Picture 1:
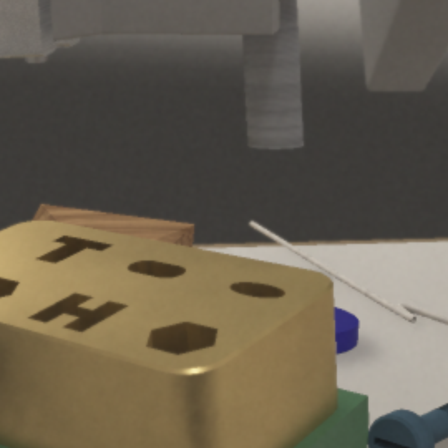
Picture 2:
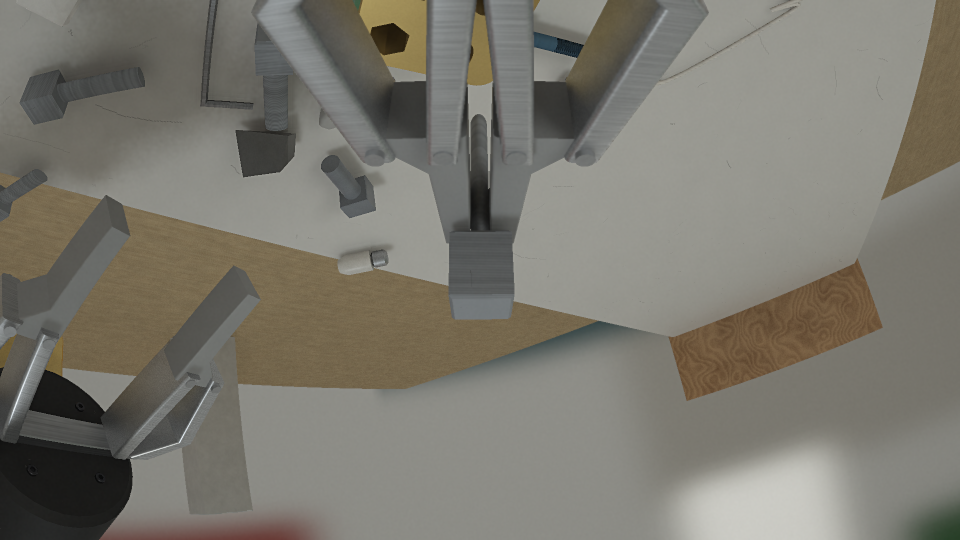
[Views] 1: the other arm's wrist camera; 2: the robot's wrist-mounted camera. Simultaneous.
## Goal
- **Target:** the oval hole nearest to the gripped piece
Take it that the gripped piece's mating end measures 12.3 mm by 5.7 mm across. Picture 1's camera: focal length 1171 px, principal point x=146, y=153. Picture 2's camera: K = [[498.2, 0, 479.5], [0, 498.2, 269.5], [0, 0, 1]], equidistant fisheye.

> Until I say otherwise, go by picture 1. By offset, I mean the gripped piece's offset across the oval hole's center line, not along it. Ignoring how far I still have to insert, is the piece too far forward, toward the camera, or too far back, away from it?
It's too far back.

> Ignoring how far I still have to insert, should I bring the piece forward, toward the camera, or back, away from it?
I should bring it forward.

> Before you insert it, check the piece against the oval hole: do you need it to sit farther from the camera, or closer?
Closer

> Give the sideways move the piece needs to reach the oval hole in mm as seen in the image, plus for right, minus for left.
-5.8 mm
